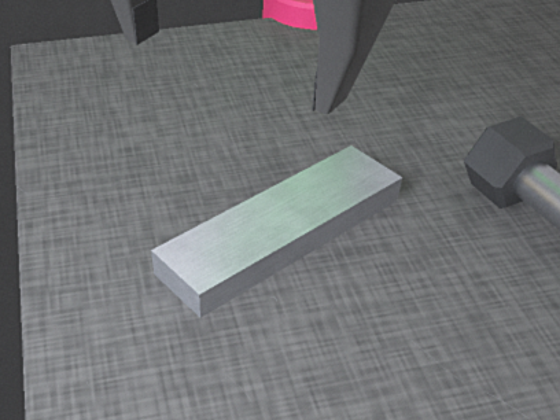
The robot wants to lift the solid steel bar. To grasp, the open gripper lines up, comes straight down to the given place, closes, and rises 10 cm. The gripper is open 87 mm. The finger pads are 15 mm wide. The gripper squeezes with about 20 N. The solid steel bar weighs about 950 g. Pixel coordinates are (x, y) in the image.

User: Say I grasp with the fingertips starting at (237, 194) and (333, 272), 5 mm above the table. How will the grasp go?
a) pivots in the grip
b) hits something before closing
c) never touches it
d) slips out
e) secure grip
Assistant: e
